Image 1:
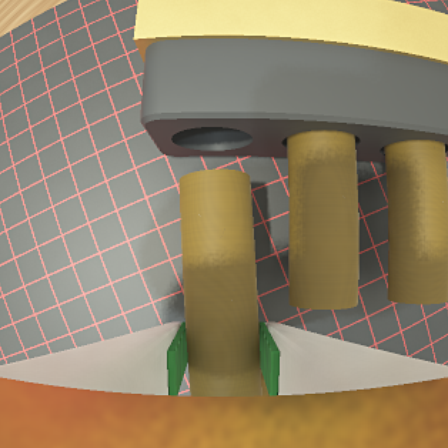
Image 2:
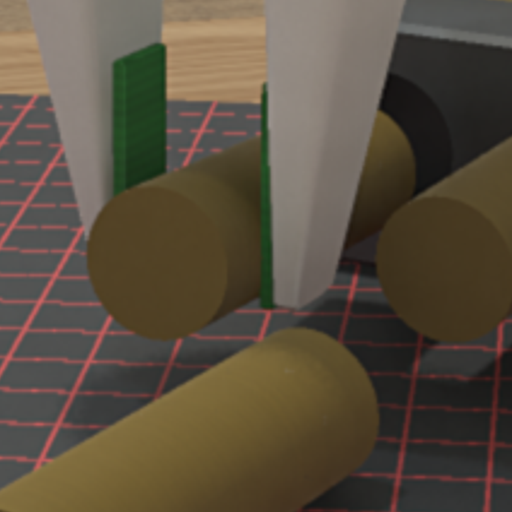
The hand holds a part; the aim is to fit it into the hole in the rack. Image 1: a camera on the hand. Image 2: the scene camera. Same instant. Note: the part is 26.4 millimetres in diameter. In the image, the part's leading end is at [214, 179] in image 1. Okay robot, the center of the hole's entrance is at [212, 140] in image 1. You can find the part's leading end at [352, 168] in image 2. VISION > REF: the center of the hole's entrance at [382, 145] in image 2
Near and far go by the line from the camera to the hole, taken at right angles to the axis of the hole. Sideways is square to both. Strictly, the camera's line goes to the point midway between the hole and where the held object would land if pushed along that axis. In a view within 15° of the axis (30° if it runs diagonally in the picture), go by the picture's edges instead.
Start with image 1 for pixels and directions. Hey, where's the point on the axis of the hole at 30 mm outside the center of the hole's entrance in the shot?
[211, 219]
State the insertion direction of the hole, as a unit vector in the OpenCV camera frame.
[0.00, -1.00, 0.00]
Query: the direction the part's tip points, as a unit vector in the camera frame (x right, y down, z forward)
[-0.05, -1.00, 0.08]
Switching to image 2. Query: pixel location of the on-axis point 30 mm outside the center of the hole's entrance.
[313, 185]
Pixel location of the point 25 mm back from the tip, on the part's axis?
[299, 194]
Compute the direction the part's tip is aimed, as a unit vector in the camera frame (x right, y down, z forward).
[0.39, -0.14, 0.91]
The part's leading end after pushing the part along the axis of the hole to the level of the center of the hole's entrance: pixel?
[387, 148]
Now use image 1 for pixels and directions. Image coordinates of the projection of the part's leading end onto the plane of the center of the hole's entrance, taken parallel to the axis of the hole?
[214, 140]
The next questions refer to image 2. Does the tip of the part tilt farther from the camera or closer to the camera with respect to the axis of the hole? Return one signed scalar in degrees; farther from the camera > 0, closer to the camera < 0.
5
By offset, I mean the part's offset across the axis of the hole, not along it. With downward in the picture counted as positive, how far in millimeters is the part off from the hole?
+1.0 mm
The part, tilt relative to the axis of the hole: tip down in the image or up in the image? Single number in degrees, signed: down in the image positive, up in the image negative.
2
